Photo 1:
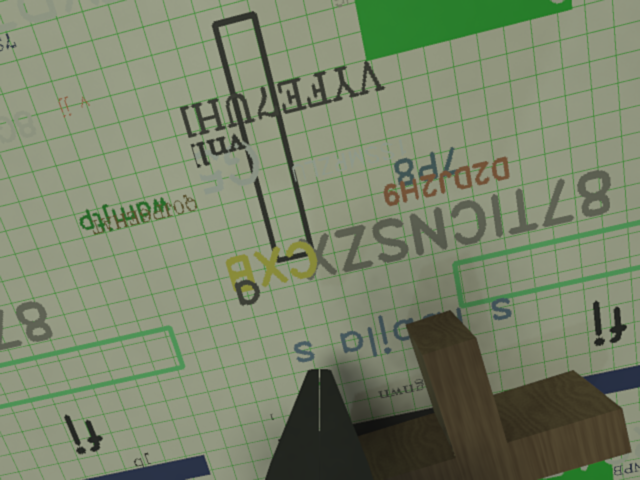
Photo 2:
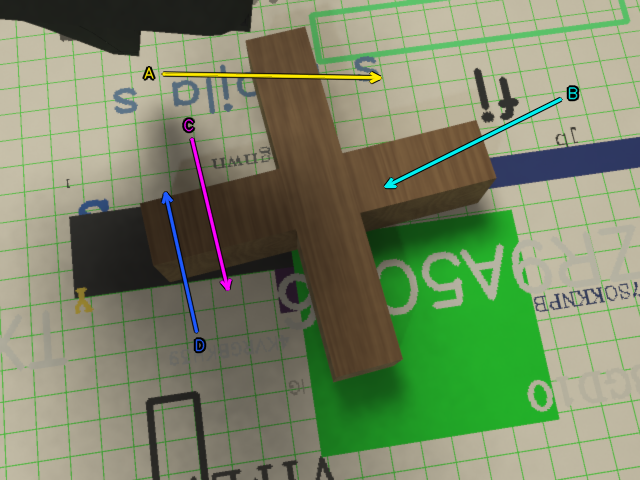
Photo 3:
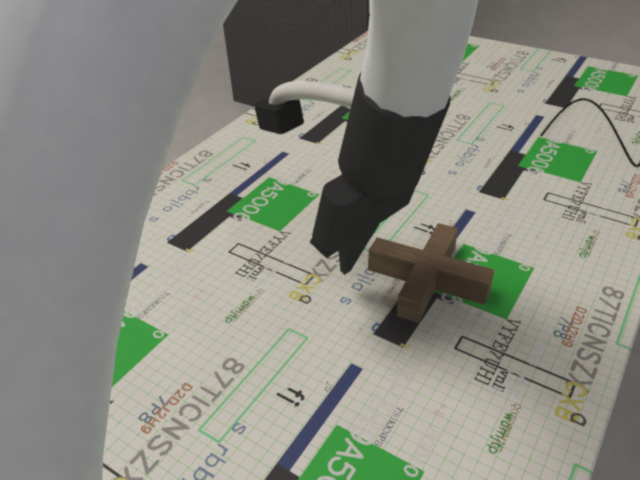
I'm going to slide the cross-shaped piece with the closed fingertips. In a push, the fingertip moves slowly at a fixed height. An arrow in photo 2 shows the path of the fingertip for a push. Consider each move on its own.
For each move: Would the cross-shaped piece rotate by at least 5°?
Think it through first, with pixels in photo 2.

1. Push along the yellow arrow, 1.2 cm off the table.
Center of mass: (319, 203)
Path: (163, 73) to (379, 77)
Looking along the push, its line passes 4.7 cm left of the center of mass.
Pushing on the left turns it clockwise.
Answer: Yes.

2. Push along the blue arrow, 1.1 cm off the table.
Center of mass: (319, 203)
Path: (196, 331) to (165, 193)
Looking along the push, its line passes 4.9 cm left of the center of mass.
Pushing on the left turns it clockwise.
Answer: Yes.
